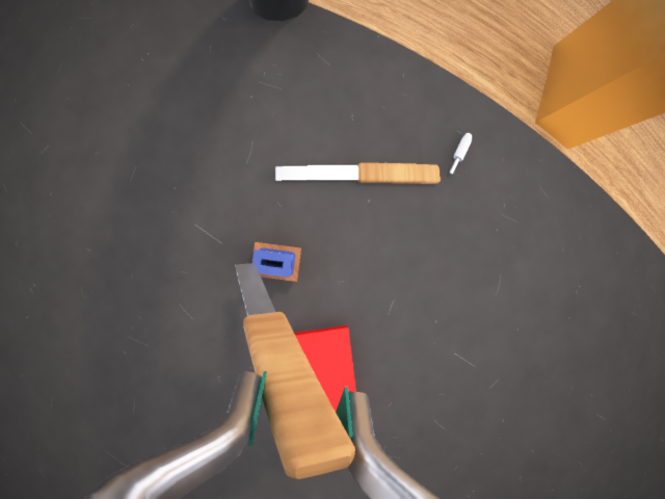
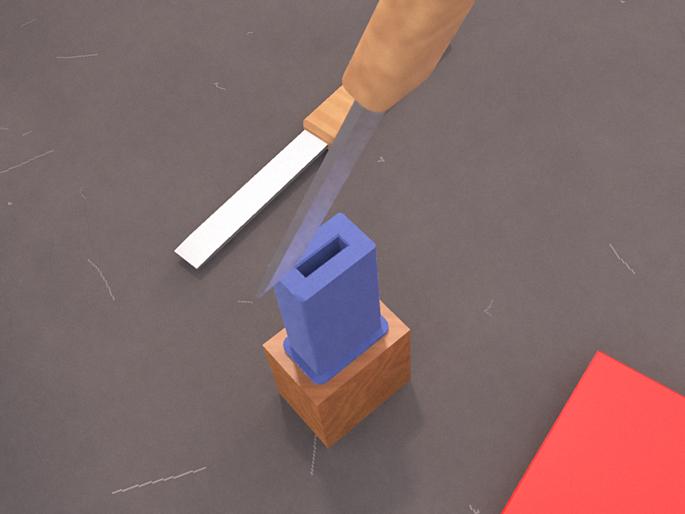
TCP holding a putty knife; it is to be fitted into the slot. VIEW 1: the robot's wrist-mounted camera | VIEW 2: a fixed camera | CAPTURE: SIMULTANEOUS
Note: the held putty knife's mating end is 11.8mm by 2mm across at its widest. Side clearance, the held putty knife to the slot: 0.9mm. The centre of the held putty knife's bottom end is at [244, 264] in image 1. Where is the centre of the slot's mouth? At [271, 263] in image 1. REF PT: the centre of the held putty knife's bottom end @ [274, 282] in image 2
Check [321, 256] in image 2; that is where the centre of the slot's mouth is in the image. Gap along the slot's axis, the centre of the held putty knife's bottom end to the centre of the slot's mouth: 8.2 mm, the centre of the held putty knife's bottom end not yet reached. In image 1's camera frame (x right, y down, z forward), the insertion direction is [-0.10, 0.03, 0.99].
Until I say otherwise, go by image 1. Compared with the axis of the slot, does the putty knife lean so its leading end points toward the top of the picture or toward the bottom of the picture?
up
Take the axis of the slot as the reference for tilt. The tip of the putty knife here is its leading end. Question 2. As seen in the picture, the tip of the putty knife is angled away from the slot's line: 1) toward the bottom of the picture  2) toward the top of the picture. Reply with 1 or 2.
2
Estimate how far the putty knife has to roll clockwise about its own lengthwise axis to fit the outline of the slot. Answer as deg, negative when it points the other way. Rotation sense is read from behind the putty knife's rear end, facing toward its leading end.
10.0
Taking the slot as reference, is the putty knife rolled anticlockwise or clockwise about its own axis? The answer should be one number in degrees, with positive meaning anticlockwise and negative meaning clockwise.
10.0
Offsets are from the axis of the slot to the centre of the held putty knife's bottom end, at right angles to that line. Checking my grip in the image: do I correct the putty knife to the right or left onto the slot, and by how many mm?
Right, 15.4 mm
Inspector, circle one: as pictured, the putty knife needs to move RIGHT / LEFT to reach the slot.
Right
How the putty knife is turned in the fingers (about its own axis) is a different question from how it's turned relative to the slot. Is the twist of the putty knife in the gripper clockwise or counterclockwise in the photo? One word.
counterclockwise
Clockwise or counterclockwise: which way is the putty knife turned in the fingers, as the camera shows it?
counterclockwise
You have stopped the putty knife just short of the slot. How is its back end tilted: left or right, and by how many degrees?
Right, 14.3°
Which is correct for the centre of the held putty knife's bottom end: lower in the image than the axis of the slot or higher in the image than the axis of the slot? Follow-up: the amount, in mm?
lower, 0.5 mm
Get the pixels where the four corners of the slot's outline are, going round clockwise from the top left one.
[261, 259], [282, 262], [282, 268], [260, 265]
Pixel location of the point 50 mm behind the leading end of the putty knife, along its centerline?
[256, 300]
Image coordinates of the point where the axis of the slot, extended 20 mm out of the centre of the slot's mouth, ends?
[269, 264]
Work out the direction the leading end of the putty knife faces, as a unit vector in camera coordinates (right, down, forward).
[-0.34, -0.27, 0.90]
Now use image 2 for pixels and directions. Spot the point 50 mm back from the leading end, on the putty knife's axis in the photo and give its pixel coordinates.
[343, 155]
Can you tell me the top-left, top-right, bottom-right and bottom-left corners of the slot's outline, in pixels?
[295, 267], [338, 235], [347, 244], [305, 277]
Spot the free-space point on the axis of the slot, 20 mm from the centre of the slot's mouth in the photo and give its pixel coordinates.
[313, 209]
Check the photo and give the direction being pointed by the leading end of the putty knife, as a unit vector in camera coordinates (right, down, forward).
[-0.33, 0.48, 0.81]
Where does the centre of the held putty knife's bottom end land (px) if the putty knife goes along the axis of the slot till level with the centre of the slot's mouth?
[279, 299]
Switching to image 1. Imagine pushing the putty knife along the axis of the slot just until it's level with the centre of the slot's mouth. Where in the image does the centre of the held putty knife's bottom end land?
[246, 264]
